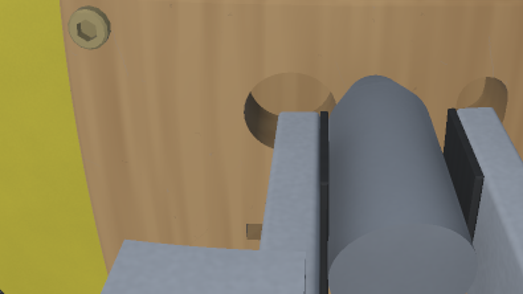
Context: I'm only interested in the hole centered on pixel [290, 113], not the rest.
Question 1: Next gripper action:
Swing the grasped workpiece's back end 3 degrees right, pivoting on its tip. Shift the grasped workpiece 13 mm left and 2 mm away from the camera. Then slide it straight in.
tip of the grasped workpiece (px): [374, 100]
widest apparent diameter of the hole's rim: 93 px
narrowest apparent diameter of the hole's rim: 79 px
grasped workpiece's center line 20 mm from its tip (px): [386, 173]
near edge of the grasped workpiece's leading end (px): [371, 75]
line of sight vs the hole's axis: 31 degrees
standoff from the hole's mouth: 3 mm
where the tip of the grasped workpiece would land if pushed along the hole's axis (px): [371, 92]
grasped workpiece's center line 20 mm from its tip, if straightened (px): [395, 175]
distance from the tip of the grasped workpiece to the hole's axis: 14 mm
